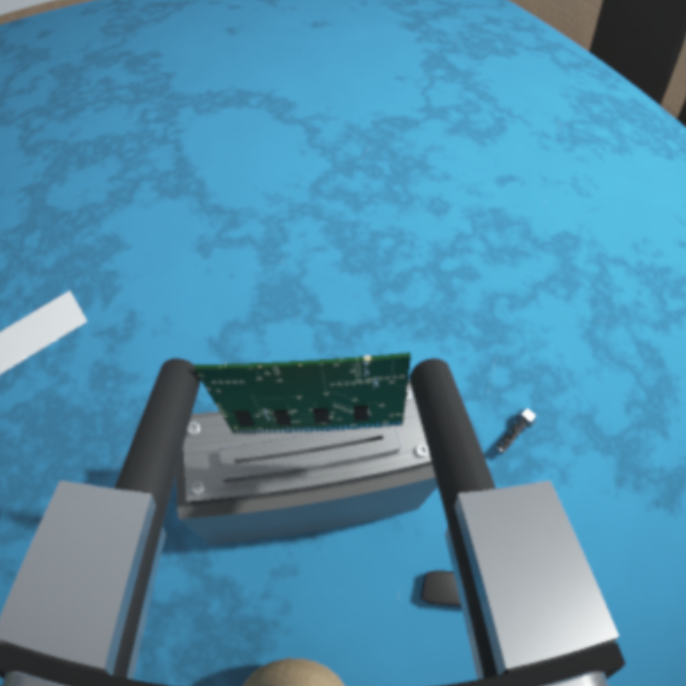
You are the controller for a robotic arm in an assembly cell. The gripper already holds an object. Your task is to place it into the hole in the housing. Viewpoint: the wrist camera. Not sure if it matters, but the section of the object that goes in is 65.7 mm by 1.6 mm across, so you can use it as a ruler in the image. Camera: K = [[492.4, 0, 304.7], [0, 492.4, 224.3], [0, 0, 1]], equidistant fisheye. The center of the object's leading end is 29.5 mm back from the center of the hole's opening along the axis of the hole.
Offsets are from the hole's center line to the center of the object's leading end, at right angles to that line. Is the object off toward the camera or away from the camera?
toward the camera
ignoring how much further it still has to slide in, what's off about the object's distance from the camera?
it's too close
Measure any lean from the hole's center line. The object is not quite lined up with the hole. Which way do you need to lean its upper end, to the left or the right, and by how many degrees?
To the right, 6°
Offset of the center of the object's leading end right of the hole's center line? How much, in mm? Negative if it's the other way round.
+2.9
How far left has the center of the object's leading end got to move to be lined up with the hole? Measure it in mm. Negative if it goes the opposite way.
+2.9
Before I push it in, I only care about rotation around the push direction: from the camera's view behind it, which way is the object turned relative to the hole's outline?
Clockwise
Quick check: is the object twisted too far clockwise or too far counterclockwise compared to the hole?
clockwise
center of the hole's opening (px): (309, 450)
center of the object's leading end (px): (317, 429)
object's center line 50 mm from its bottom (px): (300, 365)
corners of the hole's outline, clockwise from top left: (236, 459), (381, 435), (382, 439), (236, 463)
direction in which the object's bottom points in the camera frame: [0.12, 0.73, 0.68]
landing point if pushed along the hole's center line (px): (316, 454)
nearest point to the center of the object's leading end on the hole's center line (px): (309, 426)
